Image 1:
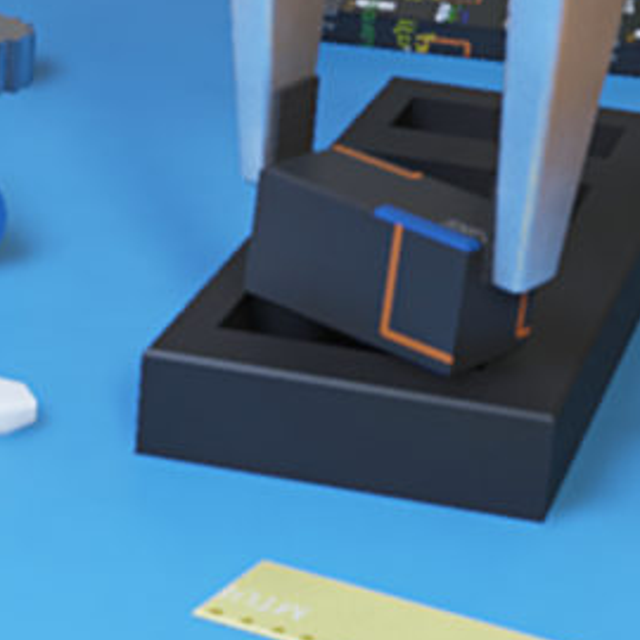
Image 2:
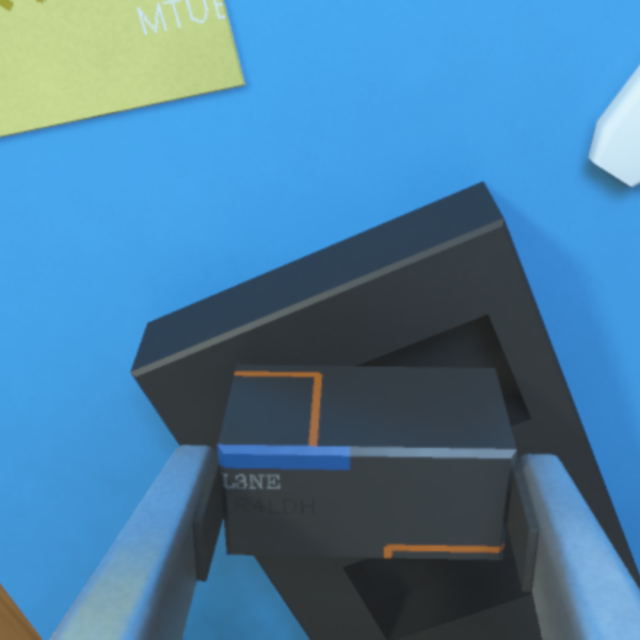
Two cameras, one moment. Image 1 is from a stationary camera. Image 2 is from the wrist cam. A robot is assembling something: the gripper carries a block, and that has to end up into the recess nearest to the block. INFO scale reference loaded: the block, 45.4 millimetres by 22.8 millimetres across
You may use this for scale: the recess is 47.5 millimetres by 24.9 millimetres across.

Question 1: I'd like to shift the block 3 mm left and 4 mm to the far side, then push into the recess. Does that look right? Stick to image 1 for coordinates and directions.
No. Swing the block's tail end 3° left, pivoting on its leading end. Twist it 24° counterclockwise, as seen from its tail end. Then make that move, and push it straight in.
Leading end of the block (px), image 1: [383, 322]
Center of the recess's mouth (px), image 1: [364, 325]
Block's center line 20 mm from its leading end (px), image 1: [398, 215]
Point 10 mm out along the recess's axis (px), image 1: [369, 272]
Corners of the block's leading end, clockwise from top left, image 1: [250, 294], [323, 270], [518, 349], [447, 377]
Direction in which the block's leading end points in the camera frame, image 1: [-0.14, 0.94, 0.30]
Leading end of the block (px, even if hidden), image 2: [364, 415]
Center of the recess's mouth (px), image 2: [390, 414]
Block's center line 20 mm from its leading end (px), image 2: [365, 490]
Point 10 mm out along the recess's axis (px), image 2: [395, 447]
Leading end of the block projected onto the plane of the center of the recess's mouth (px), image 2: [363, 407]
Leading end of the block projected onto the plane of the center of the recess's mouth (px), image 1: [382, 335]
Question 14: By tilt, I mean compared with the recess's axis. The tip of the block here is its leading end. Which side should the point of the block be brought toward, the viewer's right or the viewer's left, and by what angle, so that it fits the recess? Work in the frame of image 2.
The viewer's left, 3°
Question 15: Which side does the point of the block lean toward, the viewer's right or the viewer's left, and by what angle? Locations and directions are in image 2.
The viewer's right, 3°
